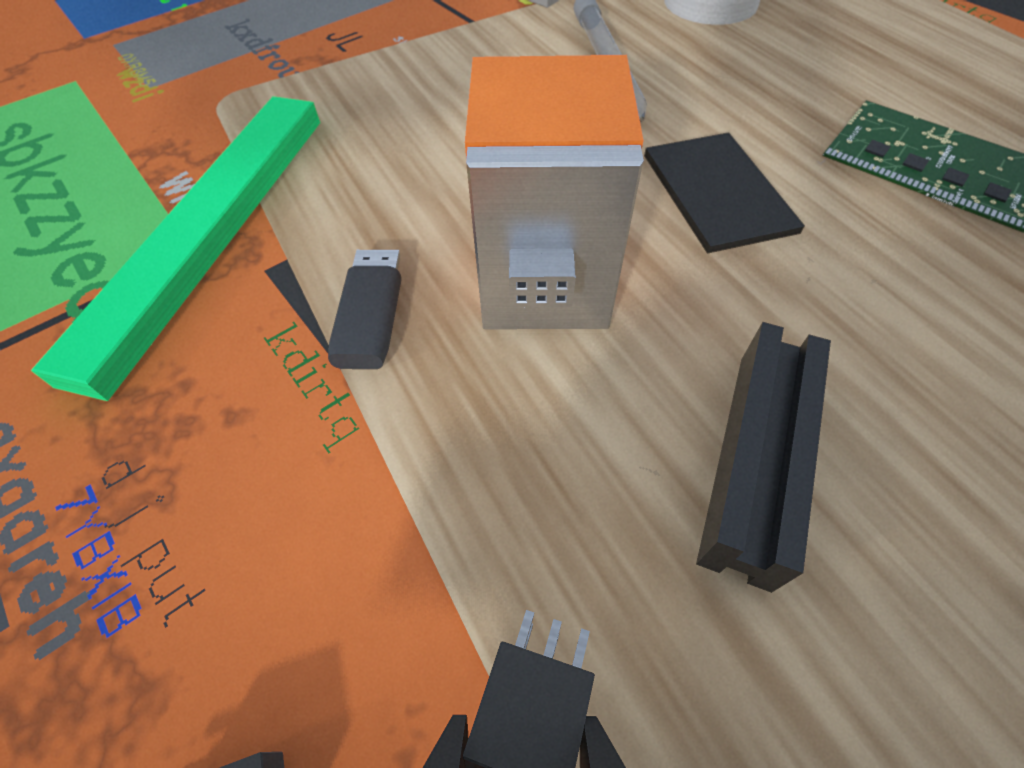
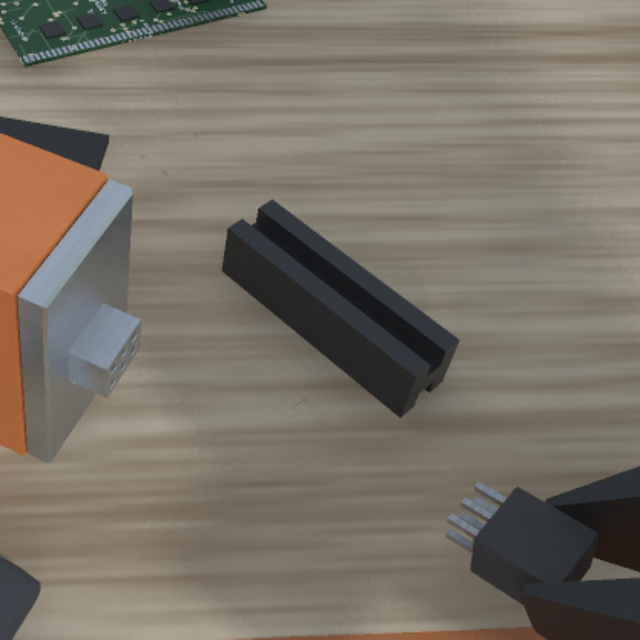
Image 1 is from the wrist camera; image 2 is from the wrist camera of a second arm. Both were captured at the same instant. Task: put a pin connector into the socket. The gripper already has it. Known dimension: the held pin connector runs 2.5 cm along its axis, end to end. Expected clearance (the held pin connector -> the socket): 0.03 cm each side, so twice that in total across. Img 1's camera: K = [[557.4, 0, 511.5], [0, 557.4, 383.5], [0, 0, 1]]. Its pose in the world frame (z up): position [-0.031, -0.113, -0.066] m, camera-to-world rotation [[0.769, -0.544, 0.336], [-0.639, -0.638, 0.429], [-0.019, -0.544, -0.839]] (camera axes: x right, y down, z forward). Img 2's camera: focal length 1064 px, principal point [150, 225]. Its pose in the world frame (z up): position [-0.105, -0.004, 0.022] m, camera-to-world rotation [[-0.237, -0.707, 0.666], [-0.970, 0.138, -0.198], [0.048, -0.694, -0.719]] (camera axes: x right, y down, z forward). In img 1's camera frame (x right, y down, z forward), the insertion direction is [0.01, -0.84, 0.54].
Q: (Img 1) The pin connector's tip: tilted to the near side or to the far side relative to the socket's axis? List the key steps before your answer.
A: If it were straight, the pin connector would be seen about 81° from end-on
It's seen about 69° from end-on
Its rear end leans 81 - 69 = 12° to the near side, so its tip points to the far side
=> Far side

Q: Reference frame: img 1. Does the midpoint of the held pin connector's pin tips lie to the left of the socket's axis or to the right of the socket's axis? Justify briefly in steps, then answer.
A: Tip at [556, 627], socket at [541, 292]
Gap along the axis ≈ 78.7 mm
Pushed straight in, it lands at [546, 299]
Its miss has a component of 4.5 px right
Scale that way ≈ 3.91 px/mm
Offset = 4.5 / 3.91 = 1.2 mm
=> Right

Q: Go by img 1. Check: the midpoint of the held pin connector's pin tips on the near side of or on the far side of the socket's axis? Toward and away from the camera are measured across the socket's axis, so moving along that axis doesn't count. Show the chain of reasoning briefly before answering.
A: Img 1: tip at [556, 627], socket at [541, 292]
Img 2: tip at [462, 509], socket at [124, 358]
Let g be the gap along the axis, d the offset away from img 1's camera, and s the offset to the right in img 1
s ≈ 1.1 mm
In img 1 it looks 60.2 mm out along the axis: 0.74 g + 0.67 d = 60.2
In img 2 it looks 76.9 mm out along the axis: 0.97 g + 0.22 d + 0.13 s = 76.9
Solving: g = 78.4 mm, d = 3.3 mm
=> Far side
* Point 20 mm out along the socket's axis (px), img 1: [543, 356]
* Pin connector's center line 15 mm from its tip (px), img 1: [532, 716]
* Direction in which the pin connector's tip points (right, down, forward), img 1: [0.31, -0.68, 0.67]
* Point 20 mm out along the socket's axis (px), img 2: [204, 393]
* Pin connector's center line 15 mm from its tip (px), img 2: [528, 549]
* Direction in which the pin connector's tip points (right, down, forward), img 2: [-0.71, -0.38, 0.59]
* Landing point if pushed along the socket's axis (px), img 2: [126, 362]

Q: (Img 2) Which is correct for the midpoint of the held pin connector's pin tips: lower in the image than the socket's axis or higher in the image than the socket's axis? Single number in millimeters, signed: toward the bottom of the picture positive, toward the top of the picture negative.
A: 0.5
